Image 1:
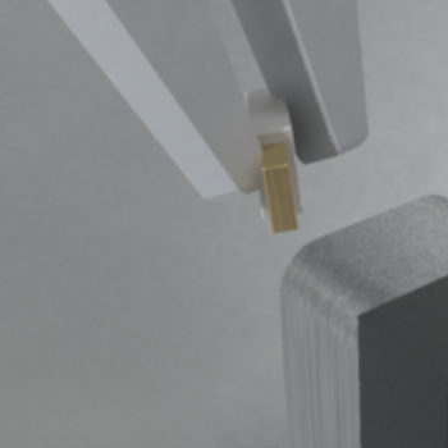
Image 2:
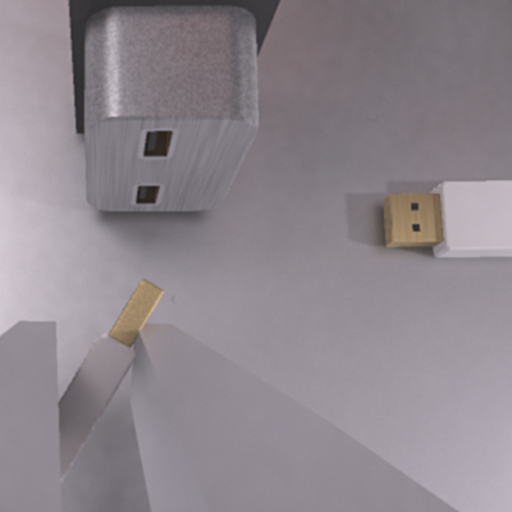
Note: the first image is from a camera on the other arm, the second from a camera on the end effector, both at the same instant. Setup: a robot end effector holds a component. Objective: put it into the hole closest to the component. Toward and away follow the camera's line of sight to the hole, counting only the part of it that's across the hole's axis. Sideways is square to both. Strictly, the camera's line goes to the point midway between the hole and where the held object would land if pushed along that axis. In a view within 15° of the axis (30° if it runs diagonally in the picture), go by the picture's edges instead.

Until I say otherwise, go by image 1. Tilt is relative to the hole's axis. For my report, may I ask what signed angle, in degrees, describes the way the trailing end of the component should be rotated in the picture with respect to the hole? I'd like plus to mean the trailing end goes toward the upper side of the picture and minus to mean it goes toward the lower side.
-16.5°

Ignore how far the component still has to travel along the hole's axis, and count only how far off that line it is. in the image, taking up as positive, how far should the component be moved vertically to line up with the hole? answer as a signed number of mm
-1.6 mm

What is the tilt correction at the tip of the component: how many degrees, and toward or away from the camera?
27.1° away from the camera
